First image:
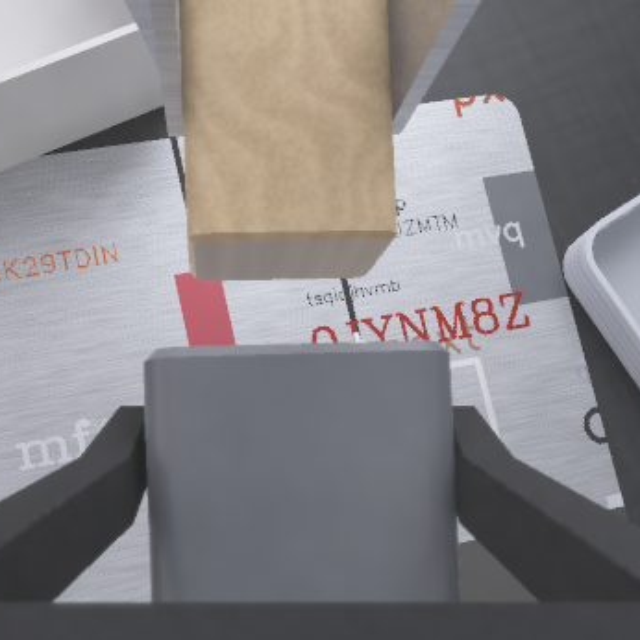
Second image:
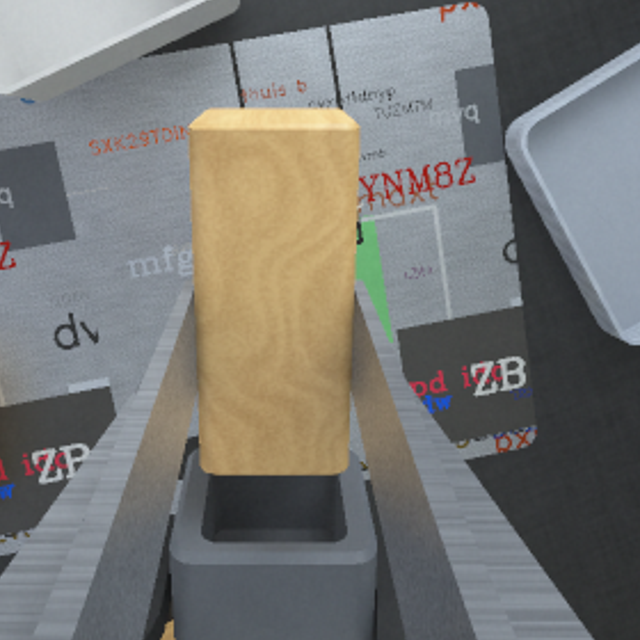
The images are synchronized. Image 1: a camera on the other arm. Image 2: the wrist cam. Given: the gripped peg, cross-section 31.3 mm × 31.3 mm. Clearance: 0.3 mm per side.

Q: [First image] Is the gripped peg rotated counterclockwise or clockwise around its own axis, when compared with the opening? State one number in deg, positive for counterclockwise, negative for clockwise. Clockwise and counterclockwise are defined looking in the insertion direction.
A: 0
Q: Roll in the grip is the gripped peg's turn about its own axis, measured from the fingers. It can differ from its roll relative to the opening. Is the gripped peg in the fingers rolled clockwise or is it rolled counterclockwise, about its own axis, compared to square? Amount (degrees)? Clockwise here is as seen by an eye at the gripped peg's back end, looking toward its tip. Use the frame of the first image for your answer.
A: 0°
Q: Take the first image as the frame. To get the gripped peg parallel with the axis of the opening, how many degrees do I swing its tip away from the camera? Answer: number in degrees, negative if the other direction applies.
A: 0
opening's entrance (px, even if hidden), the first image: [290, 359]
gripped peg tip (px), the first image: [286, 261]
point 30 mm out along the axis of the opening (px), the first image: [283, 173]
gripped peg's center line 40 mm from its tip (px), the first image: [277, 16]
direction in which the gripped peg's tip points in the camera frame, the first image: [0.04, 1.00, -0.04]
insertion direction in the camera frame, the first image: [0.04, 1.00, -0.04]
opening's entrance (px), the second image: [274, 492]
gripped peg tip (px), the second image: [274, 434]
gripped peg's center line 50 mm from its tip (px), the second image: [274, 223]
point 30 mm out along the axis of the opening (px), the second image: [274, 378]
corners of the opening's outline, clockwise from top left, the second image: [213, 451], [335, 451], [349, 542], [199, 542]
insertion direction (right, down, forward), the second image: [0.00, 0.96, 0.27]
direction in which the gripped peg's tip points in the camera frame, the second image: [0.00, 0.96, 0.27]
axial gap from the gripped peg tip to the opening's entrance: 16 mm
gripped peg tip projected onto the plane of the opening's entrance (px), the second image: [274, 492]
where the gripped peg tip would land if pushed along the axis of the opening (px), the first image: [290, 359]
